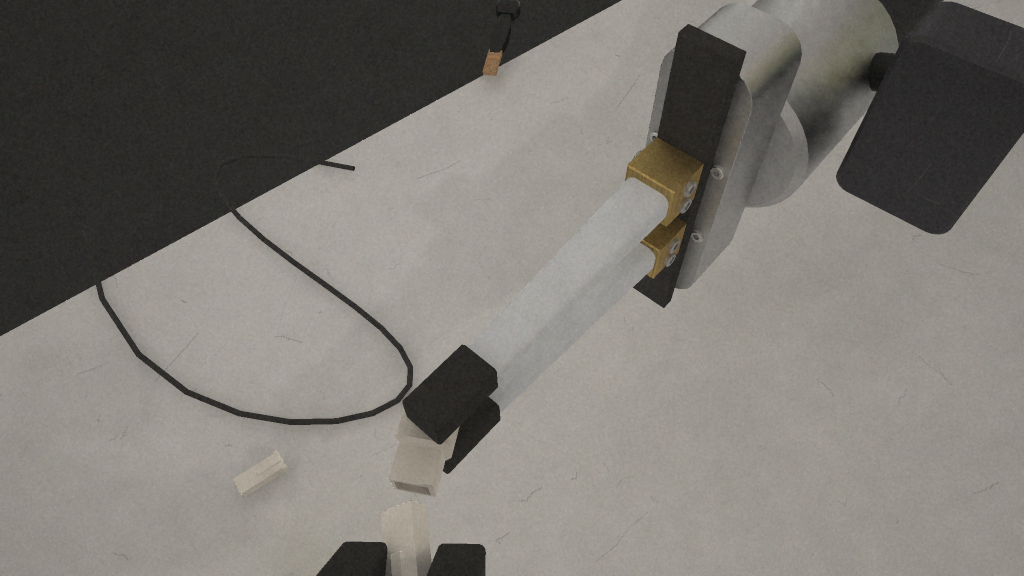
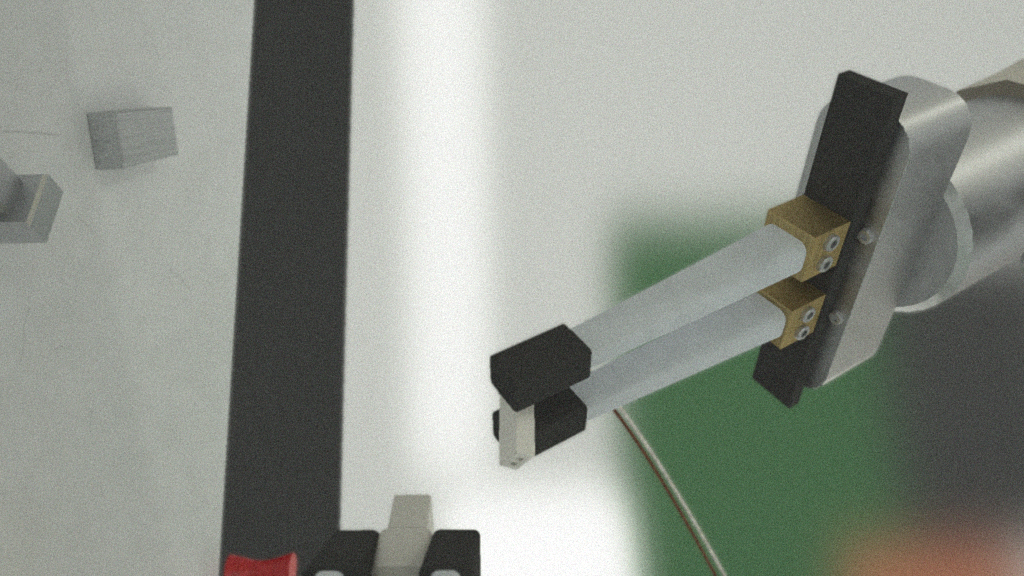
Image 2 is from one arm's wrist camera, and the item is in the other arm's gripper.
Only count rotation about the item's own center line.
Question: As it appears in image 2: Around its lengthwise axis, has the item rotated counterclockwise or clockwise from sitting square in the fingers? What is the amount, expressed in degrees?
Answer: Clockwise, 31°
